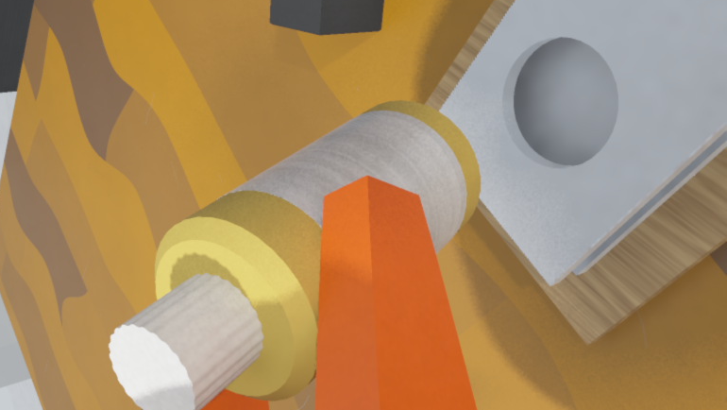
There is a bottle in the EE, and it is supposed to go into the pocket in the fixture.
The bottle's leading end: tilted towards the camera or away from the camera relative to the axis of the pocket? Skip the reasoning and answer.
away
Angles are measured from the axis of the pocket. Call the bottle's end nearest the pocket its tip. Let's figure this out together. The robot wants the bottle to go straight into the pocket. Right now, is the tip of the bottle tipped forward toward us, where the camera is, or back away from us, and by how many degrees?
Back away from us, 15 degrees.
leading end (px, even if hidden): (413, 169)
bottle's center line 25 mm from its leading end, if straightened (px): (296, 195)
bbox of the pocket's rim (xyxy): [502, 37, 618, 168]
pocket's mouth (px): (556, 104)
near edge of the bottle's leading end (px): (469, 155)
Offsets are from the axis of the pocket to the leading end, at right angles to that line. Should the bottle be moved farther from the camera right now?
Yes
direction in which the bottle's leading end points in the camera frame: [0.58, -0.40, 0.71]
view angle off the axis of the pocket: 34°
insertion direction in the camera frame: [0.81, -0.20, 0.56]
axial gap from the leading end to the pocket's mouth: 57.1 mm
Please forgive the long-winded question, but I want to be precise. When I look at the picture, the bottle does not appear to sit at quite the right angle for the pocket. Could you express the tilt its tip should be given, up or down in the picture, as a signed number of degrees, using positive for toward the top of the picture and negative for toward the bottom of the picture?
-14°
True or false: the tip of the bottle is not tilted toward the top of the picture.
False
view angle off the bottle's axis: 33°
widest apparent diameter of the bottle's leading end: 125 px
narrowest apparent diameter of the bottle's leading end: 105 px
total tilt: 20°
